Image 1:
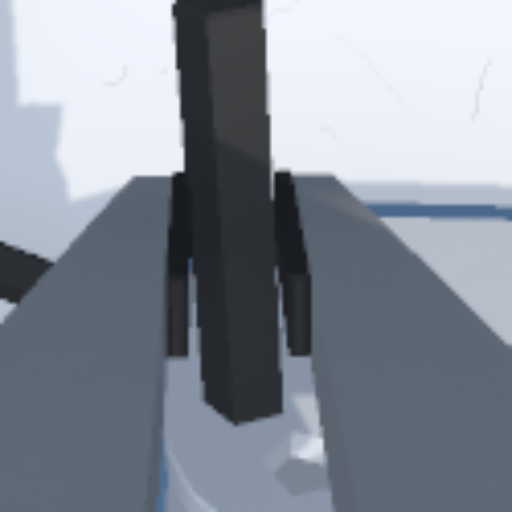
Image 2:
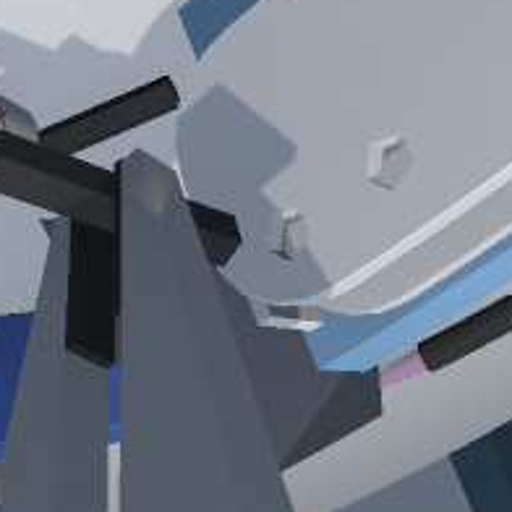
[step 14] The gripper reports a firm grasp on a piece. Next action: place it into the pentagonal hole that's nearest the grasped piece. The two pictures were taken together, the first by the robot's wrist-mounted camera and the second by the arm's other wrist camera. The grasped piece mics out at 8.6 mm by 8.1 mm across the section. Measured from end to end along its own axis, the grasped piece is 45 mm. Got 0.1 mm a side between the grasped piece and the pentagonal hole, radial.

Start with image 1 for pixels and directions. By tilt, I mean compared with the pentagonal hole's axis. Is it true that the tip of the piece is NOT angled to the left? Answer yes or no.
yes
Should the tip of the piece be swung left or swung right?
It should be swung left.
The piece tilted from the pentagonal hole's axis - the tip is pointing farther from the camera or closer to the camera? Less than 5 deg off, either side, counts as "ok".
Closer
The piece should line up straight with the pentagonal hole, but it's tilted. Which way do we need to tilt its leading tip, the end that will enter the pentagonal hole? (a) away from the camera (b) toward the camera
a
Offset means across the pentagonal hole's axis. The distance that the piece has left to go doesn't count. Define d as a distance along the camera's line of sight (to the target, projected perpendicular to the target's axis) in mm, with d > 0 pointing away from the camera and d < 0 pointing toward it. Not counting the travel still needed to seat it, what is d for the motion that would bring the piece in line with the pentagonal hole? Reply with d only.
-1
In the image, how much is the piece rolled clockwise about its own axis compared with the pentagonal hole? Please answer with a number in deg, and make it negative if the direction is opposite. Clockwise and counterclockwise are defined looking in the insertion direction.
-2
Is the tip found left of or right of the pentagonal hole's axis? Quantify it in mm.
Left, 6 mm
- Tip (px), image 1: (247, 402)
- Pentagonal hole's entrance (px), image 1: (306, 463)
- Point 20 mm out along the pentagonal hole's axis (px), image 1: (315, 326)
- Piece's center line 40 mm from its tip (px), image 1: (225, 46)
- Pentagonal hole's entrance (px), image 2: (286, 233)
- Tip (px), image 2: (225, 241)
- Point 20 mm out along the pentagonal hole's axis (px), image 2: (206, 215)
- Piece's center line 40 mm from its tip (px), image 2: (14, 168)
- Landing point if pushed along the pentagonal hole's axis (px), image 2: (255, 248)
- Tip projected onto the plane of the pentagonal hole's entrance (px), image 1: (245, 453)
